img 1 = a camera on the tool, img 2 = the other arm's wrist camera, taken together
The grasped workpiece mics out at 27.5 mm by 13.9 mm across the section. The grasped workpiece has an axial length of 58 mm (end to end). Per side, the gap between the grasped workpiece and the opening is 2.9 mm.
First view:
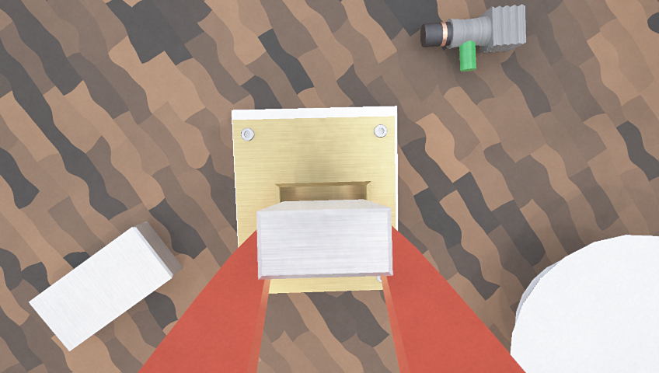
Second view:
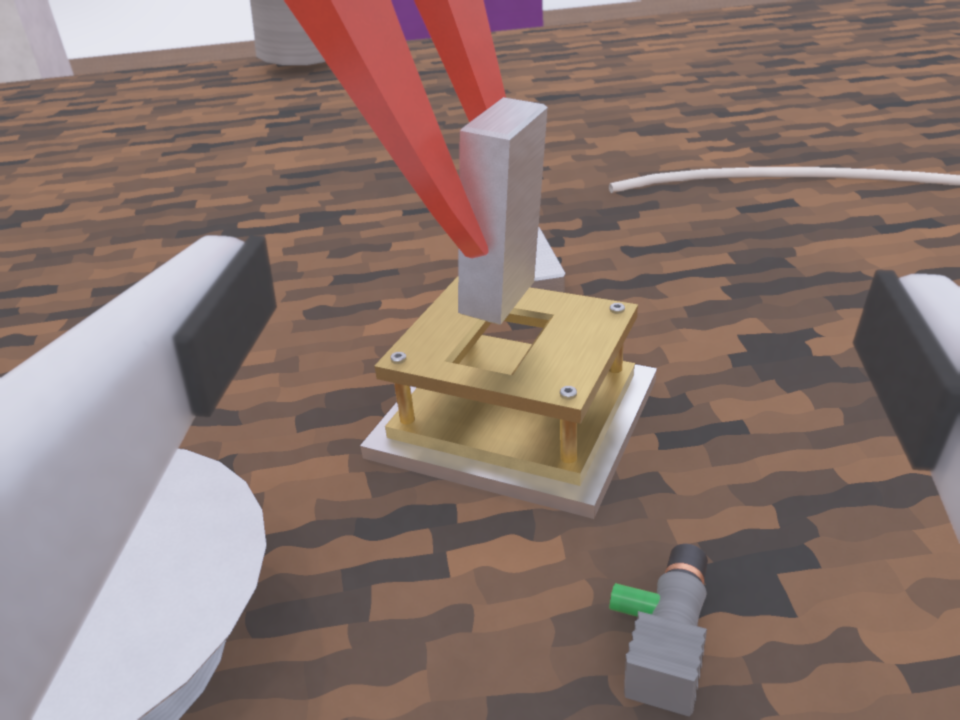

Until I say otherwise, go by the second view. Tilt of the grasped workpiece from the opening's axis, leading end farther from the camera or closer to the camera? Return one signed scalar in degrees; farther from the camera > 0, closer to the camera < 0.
2

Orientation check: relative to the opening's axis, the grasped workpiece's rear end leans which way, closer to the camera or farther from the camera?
closer

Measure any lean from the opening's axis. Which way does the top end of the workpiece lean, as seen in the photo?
Right

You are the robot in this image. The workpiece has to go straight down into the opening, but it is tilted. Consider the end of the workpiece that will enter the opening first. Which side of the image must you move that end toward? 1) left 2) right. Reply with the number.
2

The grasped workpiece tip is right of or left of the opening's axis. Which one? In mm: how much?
left, 0.5 mm
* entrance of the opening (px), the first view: x=323, y=212
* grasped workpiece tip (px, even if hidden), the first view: x=324, y=220
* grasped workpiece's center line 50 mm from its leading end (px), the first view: x=324, y=239
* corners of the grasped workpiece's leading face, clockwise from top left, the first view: x=286, y=204, x=360, y=202, x=361, y=236, x=287, y=238
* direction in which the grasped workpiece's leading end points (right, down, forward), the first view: [-0.02, 0.00, 1.00]
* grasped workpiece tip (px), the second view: x=497, y=299
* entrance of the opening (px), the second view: x=501, y=337
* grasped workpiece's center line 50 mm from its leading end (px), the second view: x=504, y=143
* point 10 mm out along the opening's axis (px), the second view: x=499, y=310
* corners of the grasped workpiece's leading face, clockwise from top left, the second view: x=495, y=276, x=530, y=284, x=498, y=324, x=462, y=314
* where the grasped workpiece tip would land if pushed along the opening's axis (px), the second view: x=499, y=336
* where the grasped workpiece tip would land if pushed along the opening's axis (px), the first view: x=323, y=213

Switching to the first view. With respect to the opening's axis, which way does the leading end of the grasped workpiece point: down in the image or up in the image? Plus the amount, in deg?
down, 6°

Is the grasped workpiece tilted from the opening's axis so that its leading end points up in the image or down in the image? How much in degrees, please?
down, 6°
